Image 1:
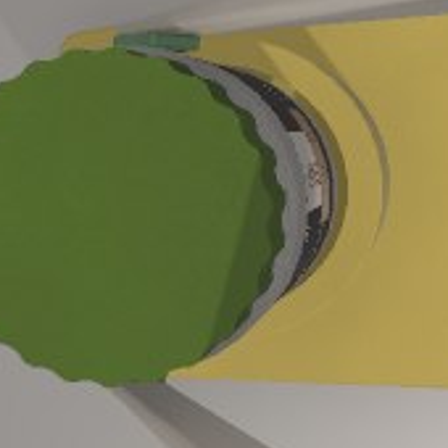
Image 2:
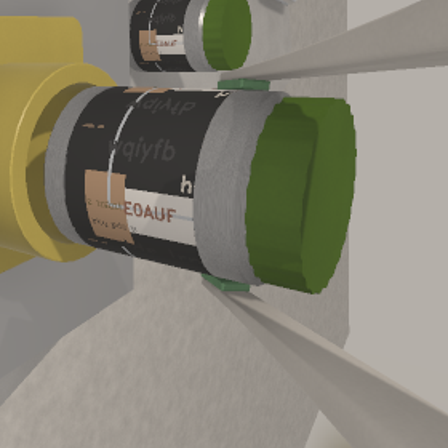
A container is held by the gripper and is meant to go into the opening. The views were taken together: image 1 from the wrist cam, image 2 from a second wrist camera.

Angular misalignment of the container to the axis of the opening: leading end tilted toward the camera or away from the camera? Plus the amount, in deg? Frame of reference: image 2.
0 deg
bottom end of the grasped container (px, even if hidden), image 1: (204, 190)
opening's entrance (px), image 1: (210, 189)
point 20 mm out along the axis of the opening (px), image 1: (188, 194)
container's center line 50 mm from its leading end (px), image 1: (135, 207)
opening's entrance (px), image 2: (81, 164)
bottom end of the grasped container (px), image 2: (91, 165)
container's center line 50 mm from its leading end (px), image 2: (245, 185)
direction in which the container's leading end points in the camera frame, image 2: [-0.79, -0.11, 0.60]
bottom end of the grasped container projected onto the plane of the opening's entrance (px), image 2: (82, 164)
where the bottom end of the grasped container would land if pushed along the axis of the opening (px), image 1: (208, 189)
